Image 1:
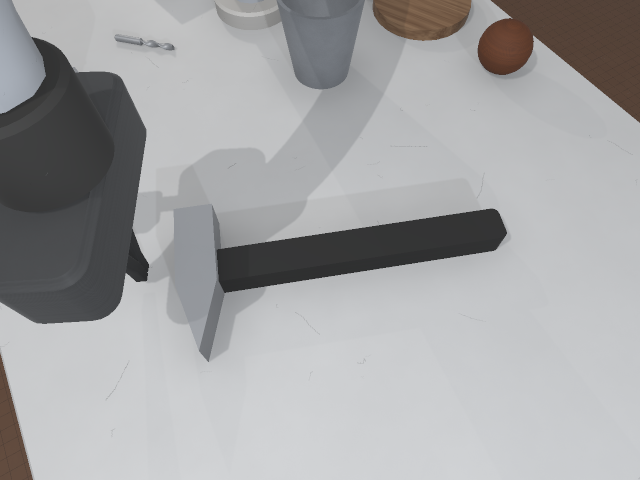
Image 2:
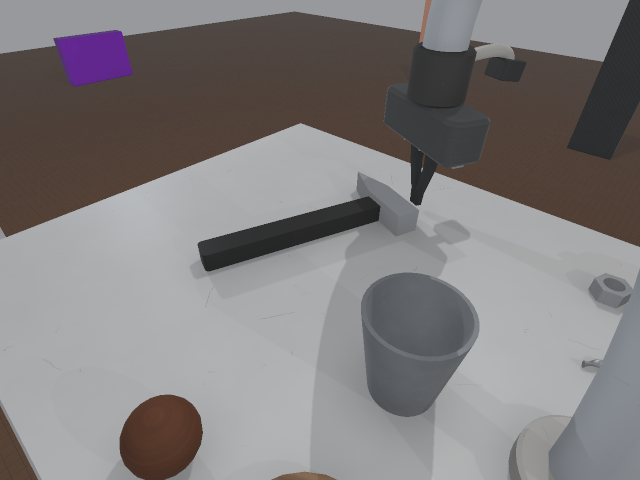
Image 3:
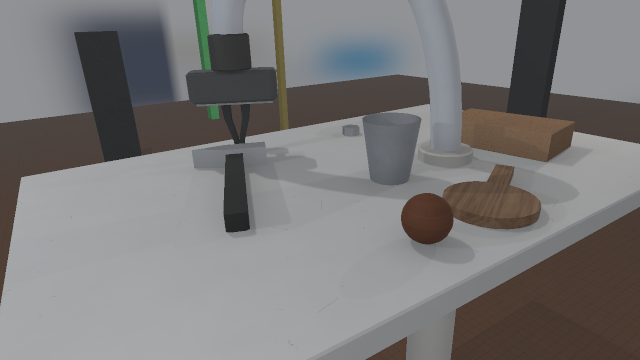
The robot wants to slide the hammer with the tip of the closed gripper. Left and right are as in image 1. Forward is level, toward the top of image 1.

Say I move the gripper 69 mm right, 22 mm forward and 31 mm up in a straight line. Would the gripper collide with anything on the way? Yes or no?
Yes
